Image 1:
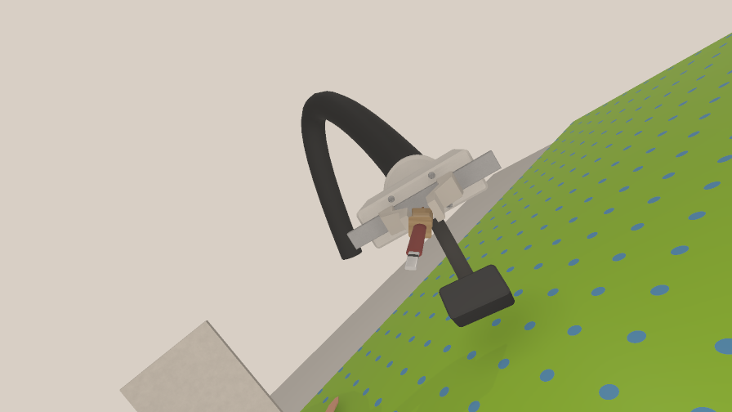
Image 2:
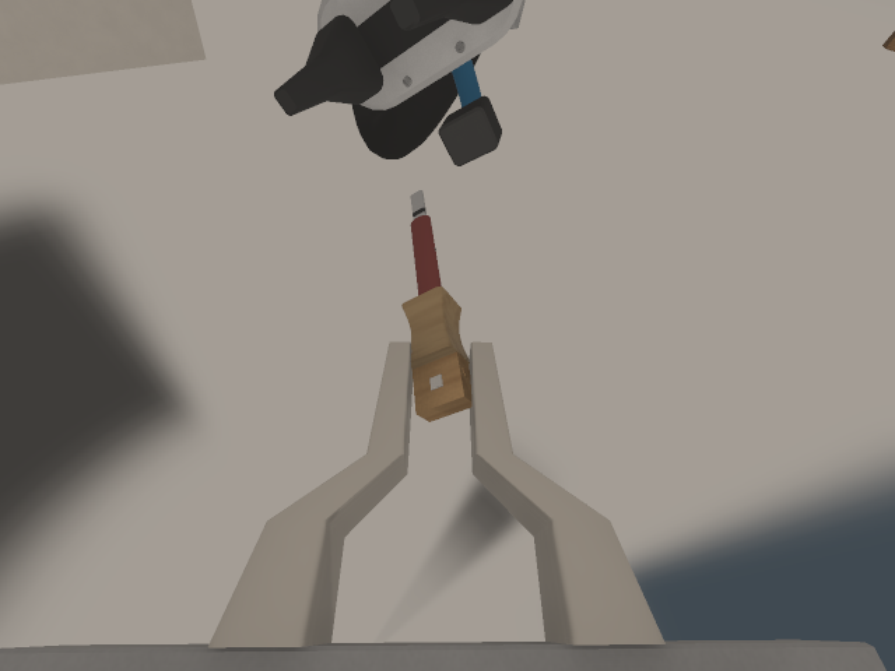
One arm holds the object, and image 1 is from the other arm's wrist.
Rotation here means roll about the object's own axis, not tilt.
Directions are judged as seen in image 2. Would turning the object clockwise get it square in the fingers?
yes
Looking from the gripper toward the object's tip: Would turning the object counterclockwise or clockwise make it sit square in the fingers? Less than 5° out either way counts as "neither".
clockwise
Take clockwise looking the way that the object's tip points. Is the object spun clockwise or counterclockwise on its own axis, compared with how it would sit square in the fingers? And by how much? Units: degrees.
counterclockwise, 30°
